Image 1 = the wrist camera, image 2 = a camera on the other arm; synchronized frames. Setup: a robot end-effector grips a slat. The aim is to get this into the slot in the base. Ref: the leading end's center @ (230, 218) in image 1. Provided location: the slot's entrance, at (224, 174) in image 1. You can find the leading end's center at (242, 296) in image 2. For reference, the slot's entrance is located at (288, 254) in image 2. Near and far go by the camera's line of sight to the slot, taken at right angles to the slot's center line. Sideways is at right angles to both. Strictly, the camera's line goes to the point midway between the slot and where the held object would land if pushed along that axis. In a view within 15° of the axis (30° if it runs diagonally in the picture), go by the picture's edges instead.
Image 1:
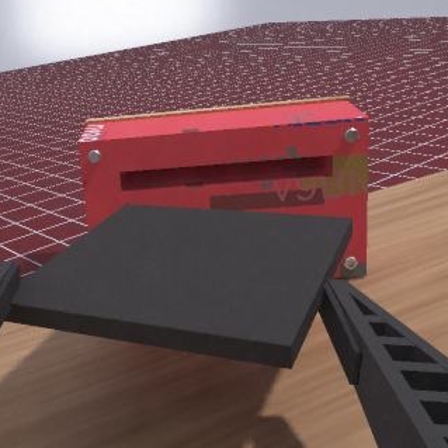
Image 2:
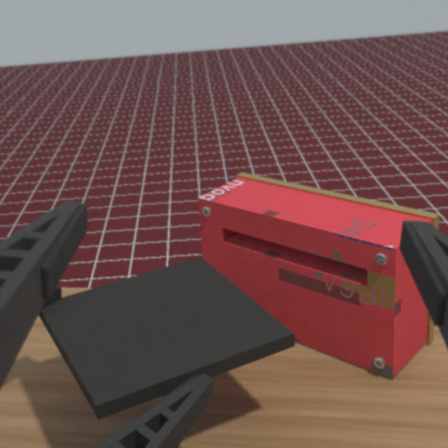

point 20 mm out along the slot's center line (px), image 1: (228, 191)
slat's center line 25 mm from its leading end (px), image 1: (202, 248)
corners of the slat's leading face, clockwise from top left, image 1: (126, 203), (352, 217), (352, 235), (127, 218)
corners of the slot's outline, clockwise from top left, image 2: (221, 227), (367, 269), (367, 286), (222, 242)
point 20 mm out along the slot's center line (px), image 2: (260, 273)
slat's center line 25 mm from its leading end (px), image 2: (186, 315)
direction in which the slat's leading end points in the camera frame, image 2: [0.90, -0.21, 0.38]
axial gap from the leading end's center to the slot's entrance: 32.0 mm
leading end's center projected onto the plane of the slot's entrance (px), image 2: (288, 264)
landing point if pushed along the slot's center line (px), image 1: (224, 187)
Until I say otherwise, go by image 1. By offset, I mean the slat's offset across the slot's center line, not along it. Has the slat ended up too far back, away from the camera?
Yes
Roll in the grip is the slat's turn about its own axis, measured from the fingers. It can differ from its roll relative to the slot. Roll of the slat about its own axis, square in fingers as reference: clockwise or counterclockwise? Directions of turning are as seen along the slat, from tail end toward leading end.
counterclockwise
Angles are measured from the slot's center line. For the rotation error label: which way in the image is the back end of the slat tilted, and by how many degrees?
Left, 21°
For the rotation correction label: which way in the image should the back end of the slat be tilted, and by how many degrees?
Right, 21°
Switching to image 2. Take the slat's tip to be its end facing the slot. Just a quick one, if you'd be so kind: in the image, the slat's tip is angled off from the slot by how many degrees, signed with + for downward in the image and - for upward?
+14°
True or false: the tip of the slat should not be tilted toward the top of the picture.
False
